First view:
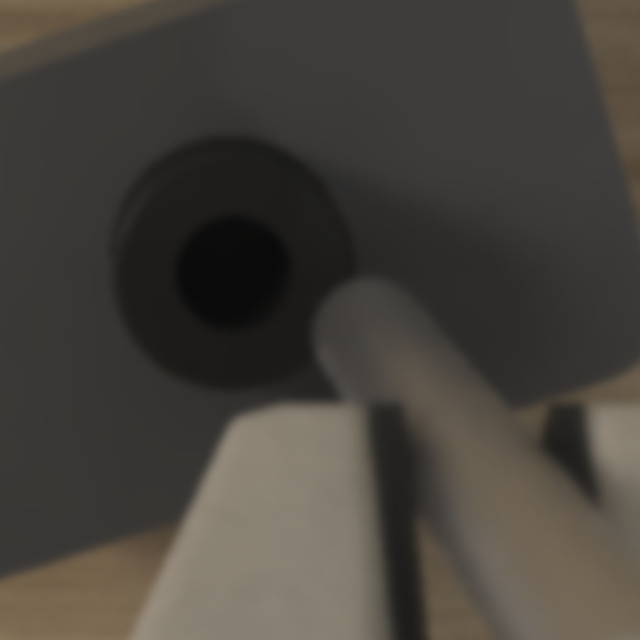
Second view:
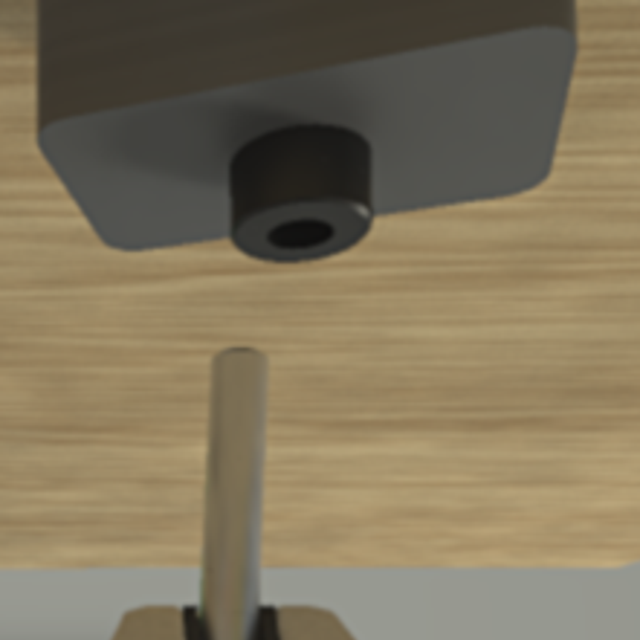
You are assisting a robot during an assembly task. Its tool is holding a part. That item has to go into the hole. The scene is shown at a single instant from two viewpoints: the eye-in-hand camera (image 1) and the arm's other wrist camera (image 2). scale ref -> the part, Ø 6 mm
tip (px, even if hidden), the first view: (366, 330)
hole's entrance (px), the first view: (233, 273)
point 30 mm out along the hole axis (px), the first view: (265, 380)
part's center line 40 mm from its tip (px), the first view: (528, 549)
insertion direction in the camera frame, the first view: [0.00, -0.27, 0.96]
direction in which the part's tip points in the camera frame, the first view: [-0.06, -0.29, 0.96]
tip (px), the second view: (240, 356)
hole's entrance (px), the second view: (300, 234)
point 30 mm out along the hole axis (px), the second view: (304, 517)
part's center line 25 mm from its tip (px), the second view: (229, 595)
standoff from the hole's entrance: 13 mm
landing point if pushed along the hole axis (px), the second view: (238, 231)
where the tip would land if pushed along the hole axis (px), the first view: (343, 287)
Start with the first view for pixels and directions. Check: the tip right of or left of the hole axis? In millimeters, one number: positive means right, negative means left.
+7
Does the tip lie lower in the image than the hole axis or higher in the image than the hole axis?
lower
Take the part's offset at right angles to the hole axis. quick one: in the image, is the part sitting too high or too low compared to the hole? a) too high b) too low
b
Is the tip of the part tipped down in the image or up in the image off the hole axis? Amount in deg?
up, 1.3 degrees
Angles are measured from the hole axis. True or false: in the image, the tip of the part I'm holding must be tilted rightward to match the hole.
True
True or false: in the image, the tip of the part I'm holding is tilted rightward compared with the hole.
False
